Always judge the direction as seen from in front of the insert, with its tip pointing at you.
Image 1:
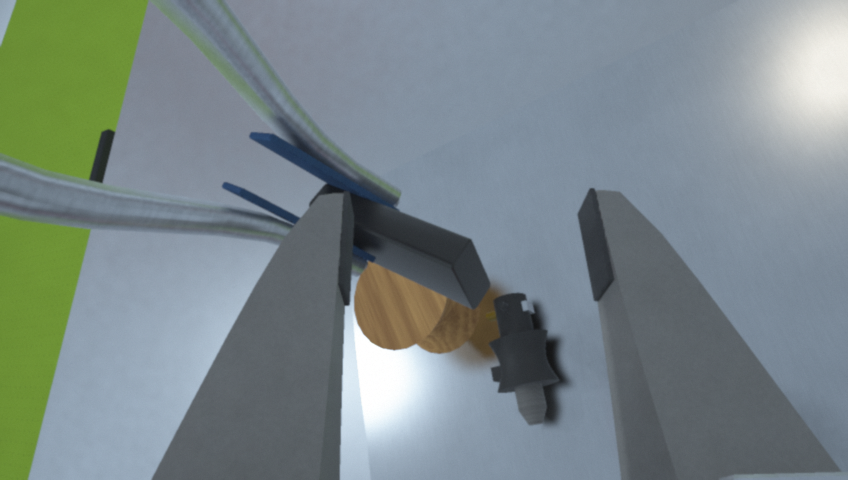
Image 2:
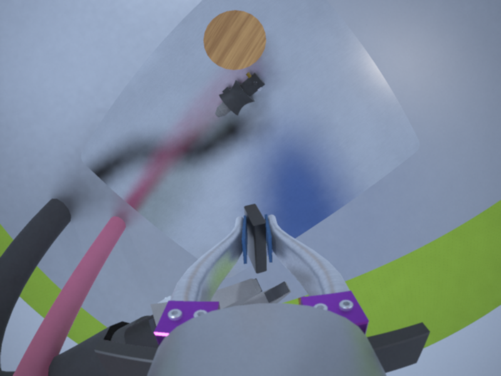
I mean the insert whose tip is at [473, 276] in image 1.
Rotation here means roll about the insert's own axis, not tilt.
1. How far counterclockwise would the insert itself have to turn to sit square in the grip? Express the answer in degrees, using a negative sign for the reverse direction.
17

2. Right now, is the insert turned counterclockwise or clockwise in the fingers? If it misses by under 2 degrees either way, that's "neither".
clockwise
